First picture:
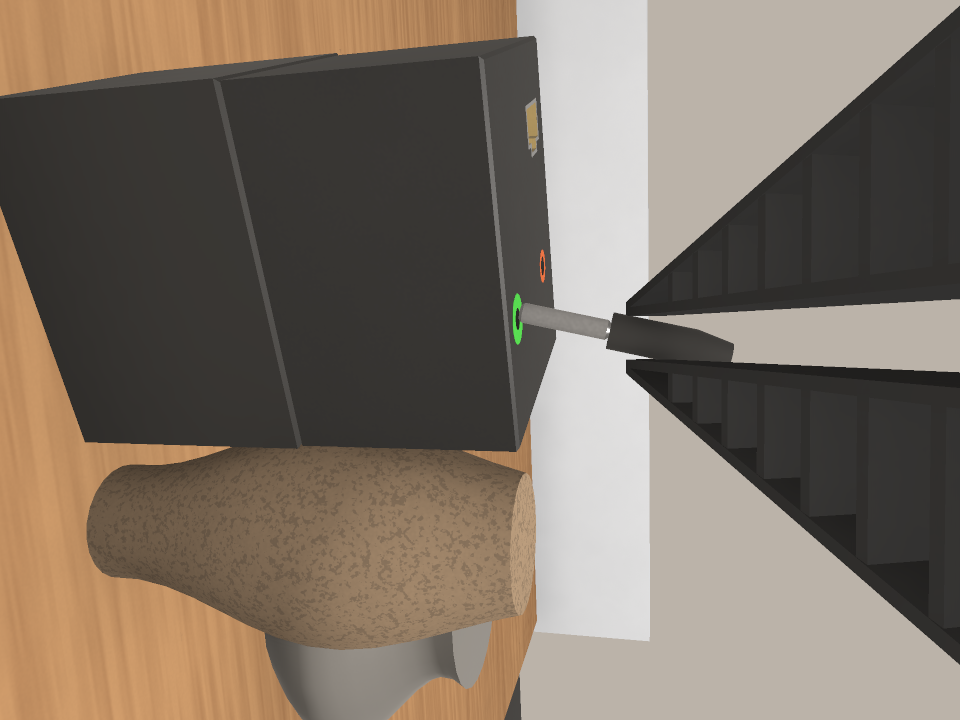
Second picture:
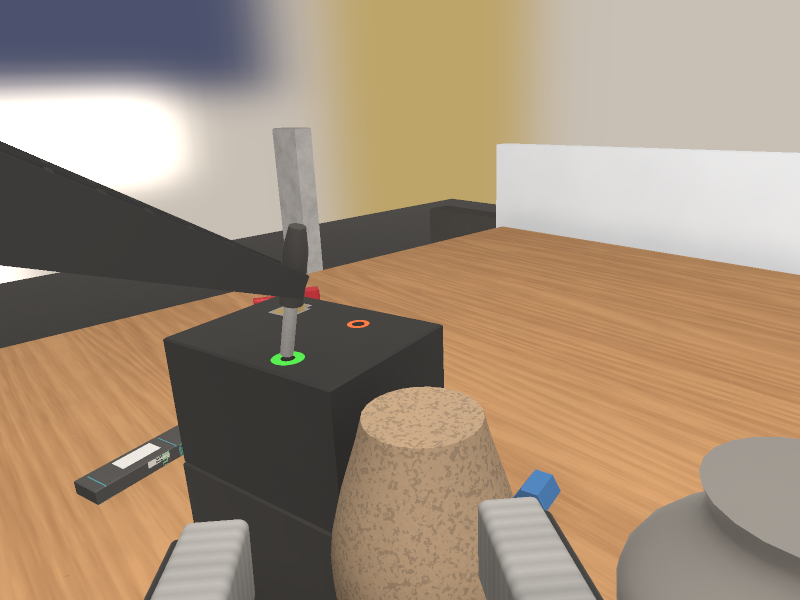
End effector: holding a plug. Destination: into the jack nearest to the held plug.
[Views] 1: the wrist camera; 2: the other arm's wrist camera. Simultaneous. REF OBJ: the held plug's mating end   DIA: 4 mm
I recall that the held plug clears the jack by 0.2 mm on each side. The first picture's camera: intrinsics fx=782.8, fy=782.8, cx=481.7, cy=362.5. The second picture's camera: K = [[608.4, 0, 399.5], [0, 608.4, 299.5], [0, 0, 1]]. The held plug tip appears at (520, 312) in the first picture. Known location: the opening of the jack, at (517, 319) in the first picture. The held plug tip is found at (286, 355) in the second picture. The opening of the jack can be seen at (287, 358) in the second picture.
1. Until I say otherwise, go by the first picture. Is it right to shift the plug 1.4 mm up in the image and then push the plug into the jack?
Not yet. That move goes the wrong way. Tilt the plug's rear end 12 deg up in the image and 5 deg toward the camera, pivoting on its tip. Shift the plug 1.4 mm down in the image. Then push it straight in.
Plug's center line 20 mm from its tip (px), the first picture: (619, 332)
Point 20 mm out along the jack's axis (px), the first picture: (619, 317)
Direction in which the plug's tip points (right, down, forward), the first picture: [-0.97, -0.21, 0.13]
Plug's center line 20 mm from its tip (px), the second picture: (291, 296)
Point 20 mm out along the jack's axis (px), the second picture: (280, 295)
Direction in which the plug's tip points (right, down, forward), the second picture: [-0.15, 0.89, 0.43]
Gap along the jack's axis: 0.5 mm
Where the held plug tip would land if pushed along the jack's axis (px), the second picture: (286, 356)
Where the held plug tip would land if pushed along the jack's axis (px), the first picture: (517, 312)
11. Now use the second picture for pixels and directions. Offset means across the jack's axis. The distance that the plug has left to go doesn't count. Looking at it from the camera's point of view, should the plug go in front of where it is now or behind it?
front
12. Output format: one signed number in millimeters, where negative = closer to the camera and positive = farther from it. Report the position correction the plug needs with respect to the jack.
-1.4
